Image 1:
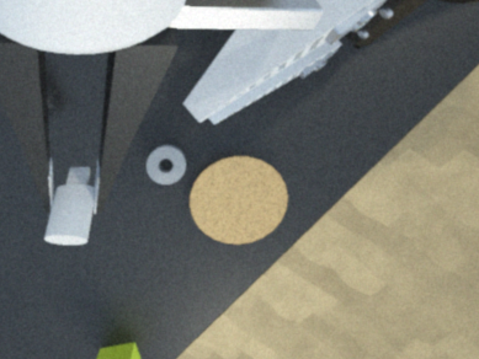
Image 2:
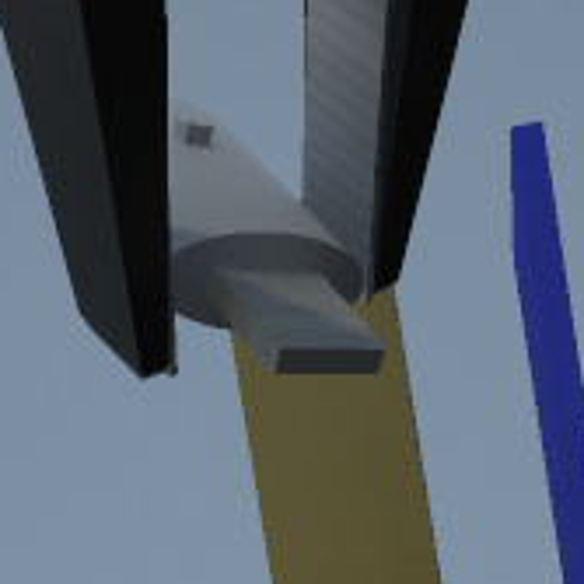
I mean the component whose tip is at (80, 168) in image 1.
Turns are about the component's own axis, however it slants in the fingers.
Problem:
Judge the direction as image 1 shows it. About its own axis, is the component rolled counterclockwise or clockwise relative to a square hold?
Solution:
Counterclockwise

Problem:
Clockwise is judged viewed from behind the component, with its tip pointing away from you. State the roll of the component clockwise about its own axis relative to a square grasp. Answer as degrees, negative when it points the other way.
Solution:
-16
